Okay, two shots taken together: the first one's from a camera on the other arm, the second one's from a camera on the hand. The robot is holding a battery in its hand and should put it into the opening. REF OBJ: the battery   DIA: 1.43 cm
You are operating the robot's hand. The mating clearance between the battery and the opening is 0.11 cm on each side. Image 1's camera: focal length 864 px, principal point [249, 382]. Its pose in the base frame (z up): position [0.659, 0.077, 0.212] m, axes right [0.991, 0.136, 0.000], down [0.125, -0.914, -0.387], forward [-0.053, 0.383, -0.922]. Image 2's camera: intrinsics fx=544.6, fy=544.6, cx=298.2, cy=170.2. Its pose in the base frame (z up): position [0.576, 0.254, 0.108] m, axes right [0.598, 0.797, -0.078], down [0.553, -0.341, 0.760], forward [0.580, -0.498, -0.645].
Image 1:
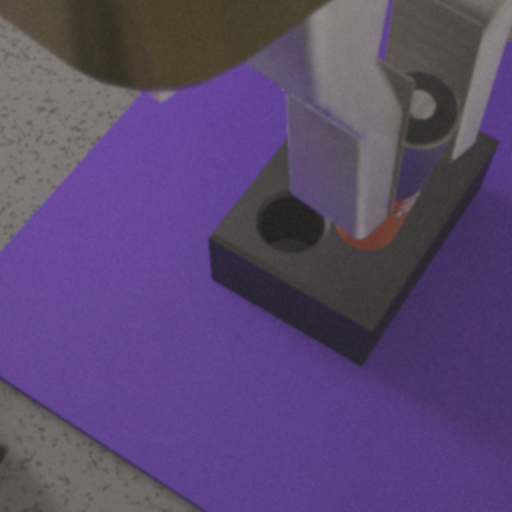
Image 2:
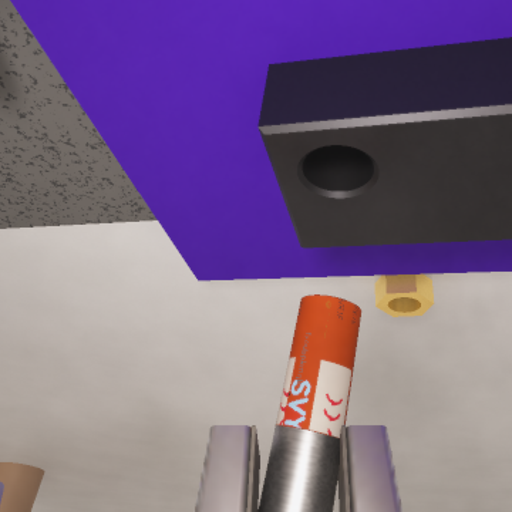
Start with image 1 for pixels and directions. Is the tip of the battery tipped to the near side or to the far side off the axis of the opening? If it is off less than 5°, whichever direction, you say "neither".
Far side
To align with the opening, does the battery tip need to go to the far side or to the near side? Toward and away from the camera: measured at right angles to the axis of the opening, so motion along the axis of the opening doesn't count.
Far side
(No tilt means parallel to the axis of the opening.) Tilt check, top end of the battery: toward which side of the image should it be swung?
Left
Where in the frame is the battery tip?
[366, 220]
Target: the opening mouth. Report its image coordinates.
[292, 221]
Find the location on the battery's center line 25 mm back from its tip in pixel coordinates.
[389, 172]
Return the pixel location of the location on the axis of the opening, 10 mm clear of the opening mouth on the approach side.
[294, 198]
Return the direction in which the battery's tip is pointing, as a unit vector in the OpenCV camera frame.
[-0.04, 0.19, 0.98]
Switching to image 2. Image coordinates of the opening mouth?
[337, 173]
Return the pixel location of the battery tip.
[331, 304]
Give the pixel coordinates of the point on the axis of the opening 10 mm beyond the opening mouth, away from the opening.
[336, 208]
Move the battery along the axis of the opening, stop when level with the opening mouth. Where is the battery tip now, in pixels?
[334, 225]
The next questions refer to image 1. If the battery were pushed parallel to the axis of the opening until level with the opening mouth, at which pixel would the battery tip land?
[355, 271]
